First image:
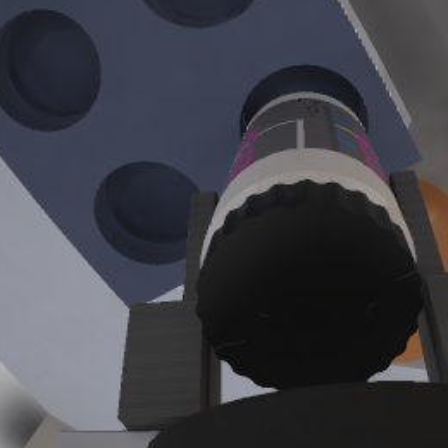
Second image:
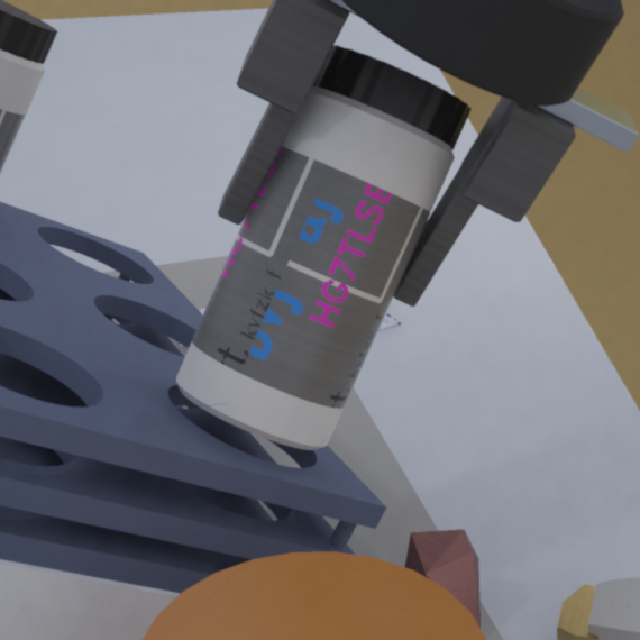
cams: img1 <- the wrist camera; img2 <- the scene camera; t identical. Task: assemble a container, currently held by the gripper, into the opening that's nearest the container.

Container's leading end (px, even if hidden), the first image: (305, 153)
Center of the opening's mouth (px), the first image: (304, 127)
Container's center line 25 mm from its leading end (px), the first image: (305, 175)
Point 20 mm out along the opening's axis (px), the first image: (307, 147)
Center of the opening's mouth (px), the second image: (243, 424)
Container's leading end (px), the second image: (249, 416)
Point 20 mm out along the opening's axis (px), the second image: (272, 365)
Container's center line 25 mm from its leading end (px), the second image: (284, 337)
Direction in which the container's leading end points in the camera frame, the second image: [-0.40, 0.91, 0.10]
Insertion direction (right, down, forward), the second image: [-0.44, 0.88, 0.20]
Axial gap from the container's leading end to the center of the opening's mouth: 5 mm
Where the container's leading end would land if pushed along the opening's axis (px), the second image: (241, 433)
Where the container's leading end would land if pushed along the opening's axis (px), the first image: (304, 148)
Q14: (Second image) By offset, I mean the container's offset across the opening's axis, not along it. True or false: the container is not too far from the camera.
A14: True
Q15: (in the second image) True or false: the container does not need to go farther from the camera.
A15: False
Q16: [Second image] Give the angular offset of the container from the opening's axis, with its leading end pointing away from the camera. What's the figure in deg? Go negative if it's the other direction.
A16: -5.7
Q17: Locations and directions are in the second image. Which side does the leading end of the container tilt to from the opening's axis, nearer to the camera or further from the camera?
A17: Nearer
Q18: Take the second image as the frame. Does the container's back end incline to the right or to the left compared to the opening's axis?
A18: Left
